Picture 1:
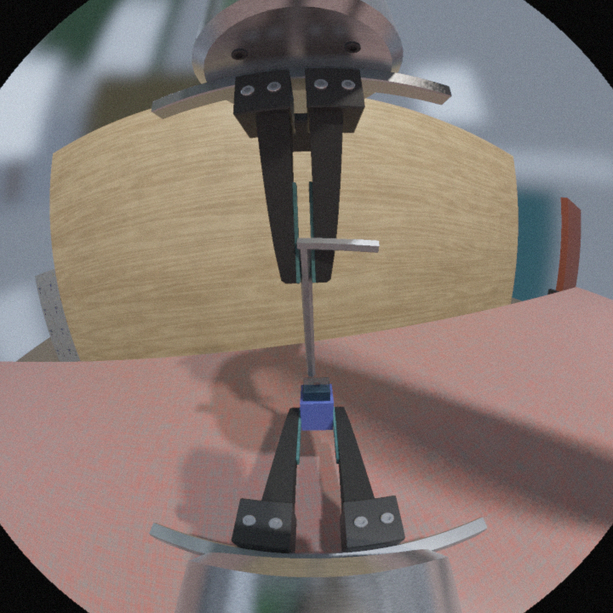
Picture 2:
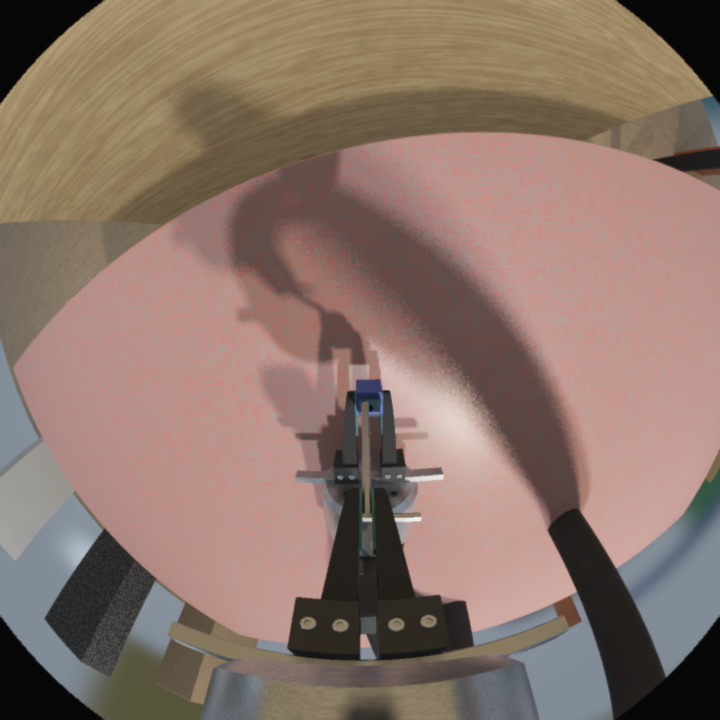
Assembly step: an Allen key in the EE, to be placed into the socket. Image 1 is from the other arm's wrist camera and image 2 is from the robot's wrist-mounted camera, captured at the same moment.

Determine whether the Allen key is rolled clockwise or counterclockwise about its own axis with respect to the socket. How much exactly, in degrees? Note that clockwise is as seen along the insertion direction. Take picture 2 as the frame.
Can't tell exactly from this view: probably between 19 degrees clockwise and 20 degrees counterclockwise. A closer look or another angle would help.

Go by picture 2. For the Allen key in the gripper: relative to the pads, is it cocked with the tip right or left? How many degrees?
0 degrees

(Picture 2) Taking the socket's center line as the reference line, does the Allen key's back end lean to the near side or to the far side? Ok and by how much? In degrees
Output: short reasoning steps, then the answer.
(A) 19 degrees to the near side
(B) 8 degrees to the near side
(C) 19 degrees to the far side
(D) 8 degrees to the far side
Tip at (365, 403)
50 mm back along its center line: (366, 488)
If it were straight, that would be at (366, 465)
The difference has a component of 28.1 px to the far side
At about 1.75 px/mm, that's 28.1 / 1.75 = 16.1 mm
Its back end leans asin(16.1 / 50) = 19° that way, so its tip points to the near side
Answer: C

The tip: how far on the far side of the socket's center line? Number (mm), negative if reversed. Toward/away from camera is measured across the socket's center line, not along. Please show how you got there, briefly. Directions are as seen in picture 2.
Picture 2: tip at (365, 403), socket at (369, 408)
Picture 1: tip at (311, 374), socket at (316, 384)
Let g be the gap along the axis, d the offset away from picture 2's camera, and s the offset to the right in picture 2
s ≈ -2.2 mm
In picture 2 it looks -2.9 mm out along the axis: 0.49 g + 0.87 d + 0.01 s = -2.9
In picture 1 it looks 4.7 mm out along the axis: 0.8 g - 0.6 d + 0.01 s = 4.7
Solving: g = 2.4 mm, d = -4.7 mm
Answer: -4.7
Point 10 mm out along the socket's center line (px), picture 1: (316, 365)
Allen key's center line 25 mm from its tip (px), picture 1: (309, 336)
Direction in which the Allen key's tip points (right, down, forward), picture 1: [0.05, 0.80, 0.60]
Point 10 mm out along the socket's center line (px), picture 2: (369, 417)
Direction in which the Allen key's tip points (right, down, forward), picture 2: [0.00, -0.62, 0.79]
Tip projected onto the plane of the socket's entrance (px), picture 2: (365, 401)
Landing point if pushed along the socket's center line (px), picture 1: (311, 378)
